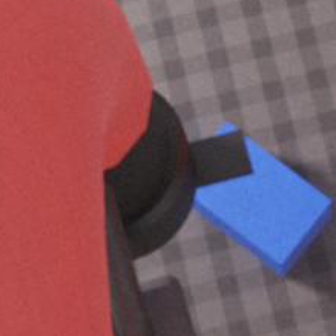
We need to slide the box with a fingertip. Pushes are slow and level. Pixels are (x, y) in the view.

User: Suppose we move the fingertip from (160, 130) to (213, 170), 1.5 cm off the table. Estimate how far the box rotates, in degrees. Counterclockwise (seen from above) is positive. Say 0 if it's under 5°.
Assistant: 0
